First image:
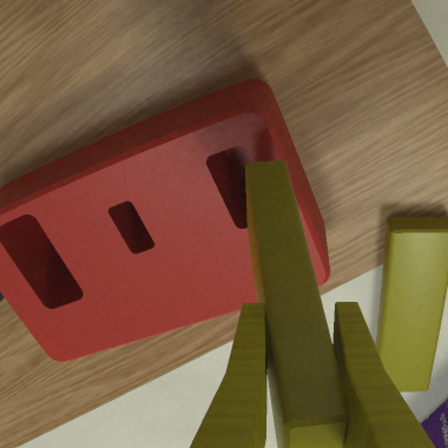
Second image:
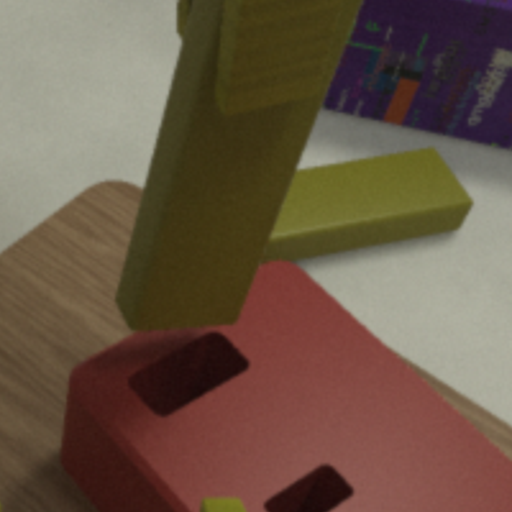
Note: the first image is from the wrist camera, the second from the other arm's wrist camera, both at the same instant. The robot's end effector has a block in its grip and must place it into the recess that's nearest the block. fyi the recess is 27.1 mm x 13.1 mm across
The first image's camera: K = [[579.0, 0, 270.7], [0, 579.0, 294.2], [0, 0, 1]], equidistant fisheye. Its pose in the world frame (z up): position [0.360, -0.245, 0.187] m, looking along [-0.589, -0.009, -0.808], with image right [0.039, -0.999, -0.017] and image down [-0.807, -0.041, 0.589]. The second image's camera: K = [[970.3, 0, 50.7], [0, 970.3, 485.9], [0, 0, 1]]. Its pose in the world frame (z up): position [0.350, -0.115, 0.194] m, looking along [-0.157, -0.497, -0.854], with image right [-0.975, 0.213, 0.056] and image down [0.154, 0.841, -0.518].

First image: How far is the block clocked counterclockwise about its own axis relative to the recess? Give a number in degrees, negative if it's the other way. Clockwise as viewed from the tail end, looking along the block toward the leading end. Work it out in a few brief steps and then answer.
Across its leading end, its midline runs from (249, 198) to (282, 196)
Matched to the recess, that would run from (250, 203) to (281, 191)
So it's rolled about 20° clockwise
=> -20
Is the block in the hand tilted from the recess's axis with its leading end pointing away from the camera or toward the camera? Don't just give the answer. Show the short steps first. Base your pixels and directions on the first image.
Leading end at (266, 197)
50 mm back along its center line: (289, 324)
If it were straight, that would be at (260, 301)
The difference has a component of 22.5 px away from the camera
At about 3.6 px/mm, that's 22.5 / 3.6 = 6.2 mm
Its tail end leans asin(6.2 / 50) = 7° that way, so its leading end points toward the camera
=> Toward
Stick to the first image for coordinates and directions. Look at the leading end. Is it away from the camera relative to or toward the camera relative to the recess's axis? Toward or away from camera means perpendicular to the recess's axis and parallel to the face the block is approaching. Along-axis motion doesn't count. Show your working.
The first image: leading end at (266, 197), recess at (240, 188)
The second image: leading end at (175, 313), recess at (189, 372)
Let g be the gap along the axis, d the offset away from the first image's camera, and s the offset to the right in the first image
s ≈ 7.8 mm
In the first image it looks 1.5 mm out along the axis: 0.44 g + 0.9 d - 0.05 s = 1.5
In the second image it looks 11.3 mm out along the axis: 0.64 g + 0.33 d + 0.7 s = 11.3
Solving: g = 10.8 mm, d = -3.2 mm
=> Toward
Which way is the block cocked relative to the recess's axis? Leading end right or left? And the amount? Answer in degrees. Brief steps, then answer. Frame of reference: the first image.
Leading end at (266, 197)
50 mm back along its center line: (289, 324)
If it were straight, that would be at (260, 301)
The difference has a component of 32.6 px right
At about 4.55 px/mm, that's 32.6 / 4.55 = 7.2 mm
Its tail end leans asin(7.2 / 50) = 8° that way, so its leading end points left
=> Left, 8°
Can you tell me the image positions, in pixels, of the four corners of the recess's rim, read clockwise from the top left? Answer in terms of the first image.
(203, 158), (243, 143), (276, 218), (237, 230)
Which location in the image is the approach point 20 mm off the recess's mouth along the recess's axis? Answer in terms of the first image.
(236, 219)
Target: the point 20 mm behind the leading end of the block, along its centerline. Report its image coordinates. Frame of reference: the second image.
(200, 235)
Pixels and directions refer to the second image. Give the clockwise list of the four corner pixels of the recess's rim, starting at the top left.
(122, 379), (216, 327), (254, 365), (160, 420)
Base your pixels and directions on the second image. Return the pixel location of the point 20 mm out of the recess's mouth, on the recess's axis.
(206, 311)
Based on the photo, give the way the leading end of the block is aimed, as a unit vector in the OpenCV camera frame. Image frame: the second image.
[-0.16, 0.64, 0.75]
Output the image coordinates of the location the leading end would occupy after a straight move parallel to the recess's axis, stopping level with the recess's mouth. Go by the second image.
(167, 346)
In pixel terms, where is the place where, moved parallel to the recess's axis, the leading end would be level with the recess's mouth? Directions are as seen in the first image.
(267, 181)
